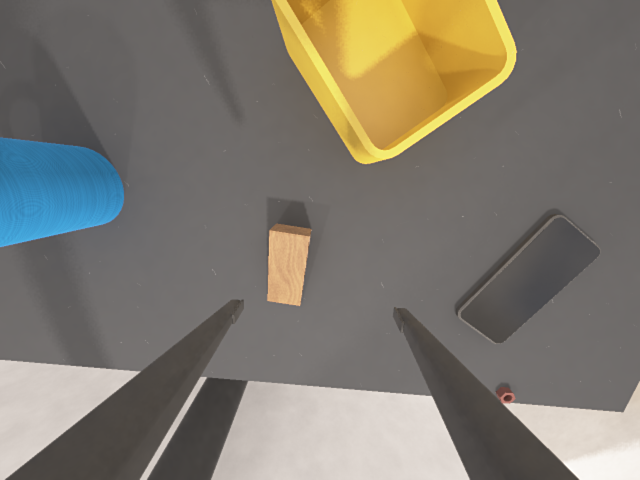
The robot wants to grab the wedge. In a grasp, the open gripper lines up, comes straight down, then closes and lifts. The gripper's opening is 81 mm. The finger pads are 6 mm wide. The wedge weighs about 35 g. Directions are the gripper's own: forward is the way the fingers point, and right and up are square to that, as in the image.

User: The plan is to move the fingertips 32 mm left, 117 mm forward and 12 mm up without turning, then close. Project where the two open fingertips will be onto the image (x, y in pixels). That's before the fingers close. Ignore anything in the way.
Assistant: (250, 231) and (330, 235)

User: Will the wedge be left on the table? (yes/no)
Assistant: no
